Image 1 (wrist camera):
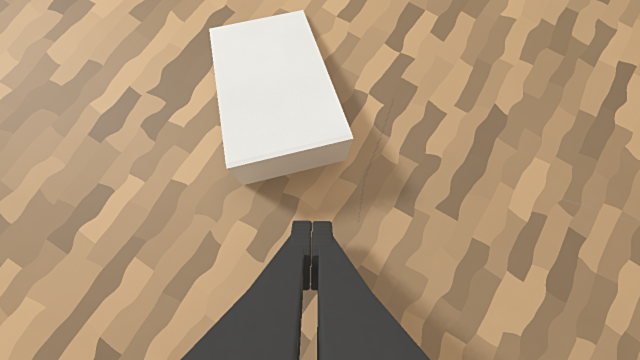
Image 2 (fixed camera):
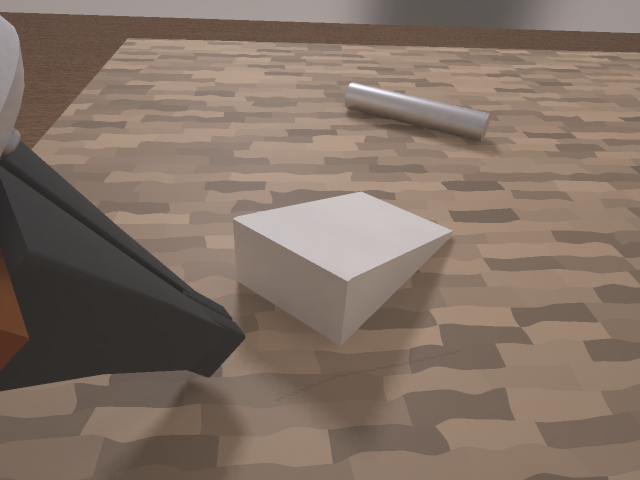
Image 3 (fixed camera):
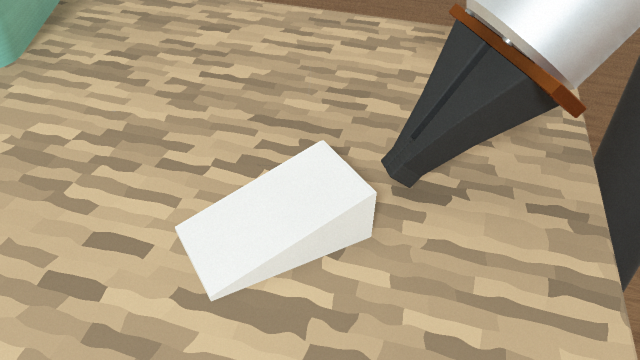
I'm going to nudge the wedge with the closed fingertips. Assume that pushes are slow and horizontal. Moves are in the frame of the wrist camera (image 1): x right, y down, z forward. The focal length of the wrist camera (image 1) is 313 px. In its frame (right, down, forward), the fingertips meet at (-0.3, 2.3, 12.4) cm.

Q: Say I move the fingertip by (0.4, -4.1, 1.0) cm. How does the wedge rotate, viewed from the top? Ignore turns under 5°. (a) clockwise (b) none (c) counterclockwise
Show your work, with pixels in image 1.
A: The push goes from (311, 237) to (322, 136).
In image 1, it goes mostly up.
The center of mass is at (278, 104).
The push's line passes right of the center of mass.
Pushing up, right of the center of mass, turns it counterclockwise.
Answer: c

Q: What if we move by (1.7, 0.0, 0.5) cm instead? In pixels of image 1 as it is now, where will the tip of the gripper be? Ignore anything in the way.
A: (354, 234)

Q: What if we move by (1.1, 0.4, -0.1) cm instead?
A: (339, 247)
